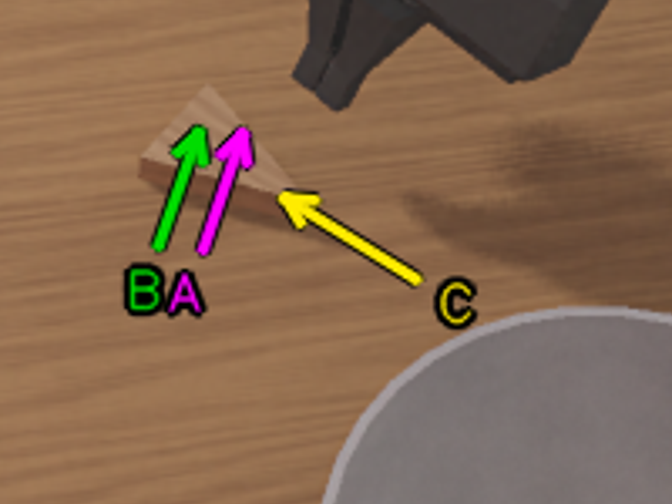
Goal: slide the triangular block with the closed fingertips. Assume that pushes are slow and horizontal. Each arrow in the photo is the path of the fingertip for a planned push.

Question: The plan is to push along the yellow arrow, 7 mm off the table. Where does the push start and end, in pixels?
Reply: From [416, 279] to [285, 197]

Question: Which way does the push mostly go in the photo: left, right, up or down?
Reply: left

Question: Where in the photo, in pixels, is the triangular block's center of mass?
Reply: [217, 157]

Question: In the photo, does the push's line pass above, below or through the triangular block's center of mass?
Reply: Through it

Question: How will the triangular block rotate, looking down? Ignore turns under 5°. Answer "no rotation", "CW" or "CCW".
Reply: no rotation
